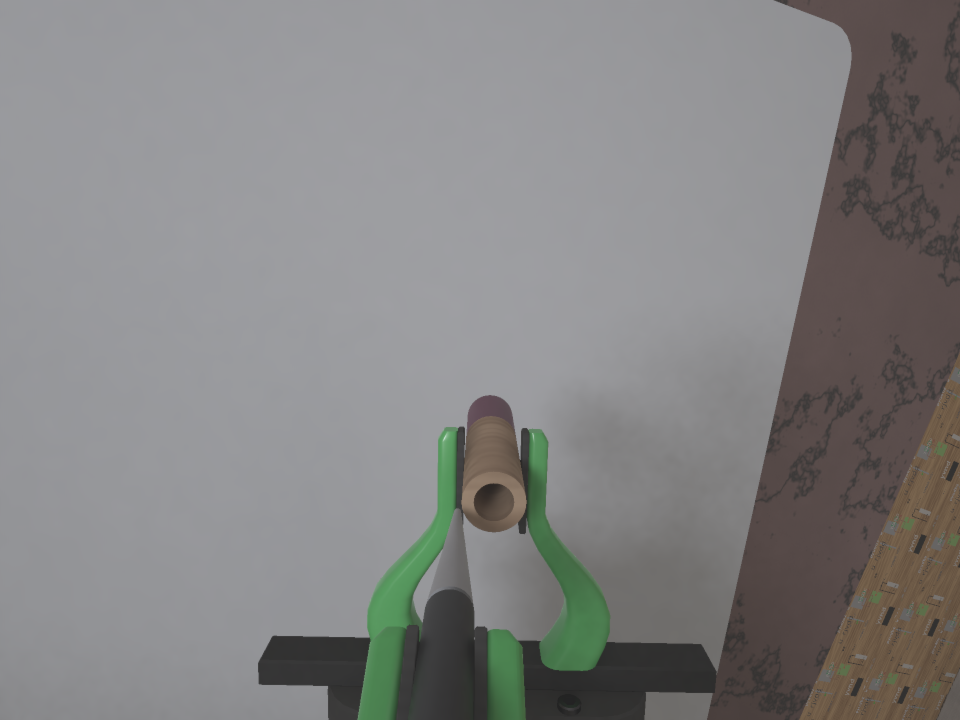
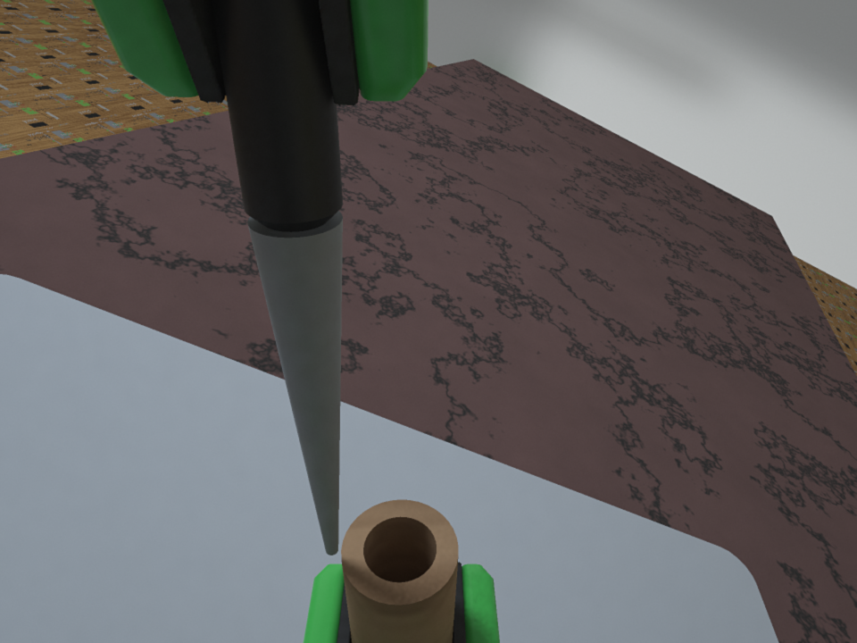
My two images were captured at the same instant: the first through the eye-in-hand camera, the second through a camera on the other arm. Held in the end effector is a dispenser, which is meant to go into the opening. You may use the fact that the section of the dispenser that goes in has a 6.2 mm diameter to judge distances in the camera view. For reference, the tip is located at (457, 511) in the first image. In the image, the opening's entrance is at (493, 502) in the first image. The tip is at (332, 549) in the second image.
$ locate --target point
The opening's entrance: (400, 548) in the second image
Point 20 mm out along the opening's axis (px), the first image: (496, 556)
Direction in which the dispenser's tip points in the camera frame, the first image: [-0.01, -0.14, 0.99]
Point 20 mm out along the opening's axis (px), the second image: (396, 404)
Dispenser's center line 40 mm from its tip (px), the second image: (286, 134)
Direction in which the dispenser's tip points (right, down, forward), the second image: [-0.02, 0.85, 0.53]
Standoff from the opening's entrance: 1.6 mm
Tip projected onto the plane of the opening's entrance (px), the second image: (333, 559)
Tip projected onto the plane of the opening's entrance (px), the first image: (457, 508)
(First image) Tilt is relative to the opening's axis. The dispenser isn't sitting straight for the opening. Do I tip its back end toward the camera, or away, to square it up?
Away
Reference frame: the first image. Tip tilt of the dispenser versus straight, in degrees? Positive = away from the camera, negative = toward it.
+4°
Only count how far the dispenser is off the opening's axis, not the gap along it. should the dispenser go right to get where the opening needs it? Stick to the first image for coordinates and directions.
yes
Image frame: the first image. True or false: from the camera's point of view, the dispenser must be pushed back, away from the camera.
False
